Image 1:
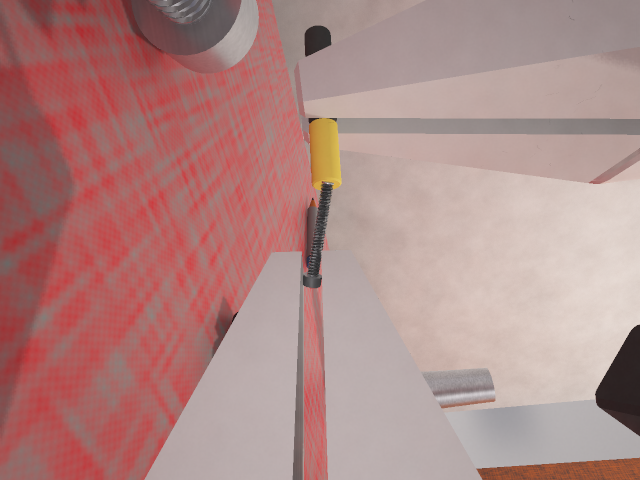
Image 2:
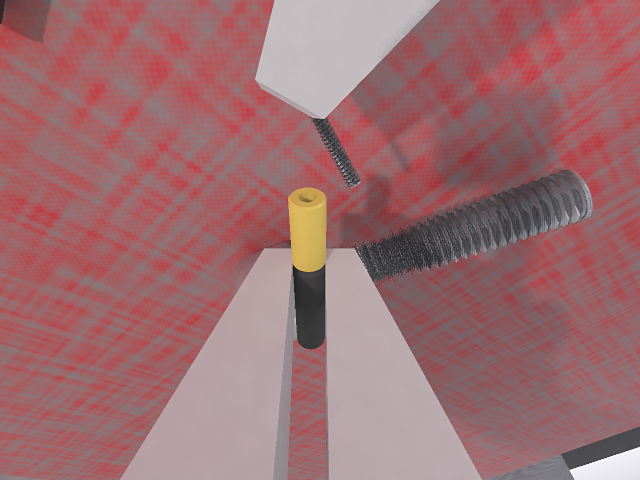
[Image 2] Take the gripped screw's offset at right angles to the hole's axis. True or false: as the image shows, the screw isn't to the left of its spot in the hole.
True
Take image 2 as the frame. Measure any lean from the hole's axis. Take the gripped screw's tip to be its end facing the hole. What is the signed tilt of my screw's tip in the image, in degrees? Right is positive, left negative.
30°
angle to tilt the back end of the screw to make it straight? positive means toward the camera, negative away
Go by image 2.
+14°
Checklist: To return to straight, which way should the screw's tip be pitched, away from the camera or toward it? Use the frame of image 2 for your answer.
The tip should be pitched 14° away from the camera.
